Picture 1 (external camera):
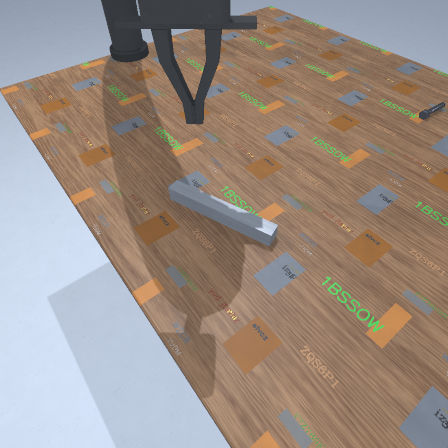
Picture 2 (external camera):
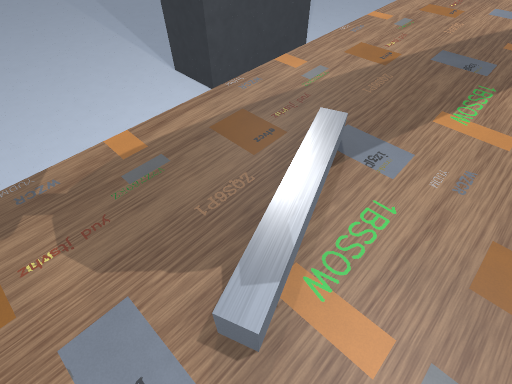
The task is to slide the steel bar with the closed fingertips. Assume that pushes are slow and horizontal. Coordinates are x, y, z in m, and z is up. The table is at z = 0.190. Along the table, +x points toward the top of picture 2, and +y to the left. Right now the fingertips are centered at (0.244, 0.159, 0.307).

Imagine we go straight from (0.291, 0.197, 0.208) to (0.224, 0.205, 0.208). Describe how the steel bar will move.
It slides, and turns clockwise by about 15° (seen from above).
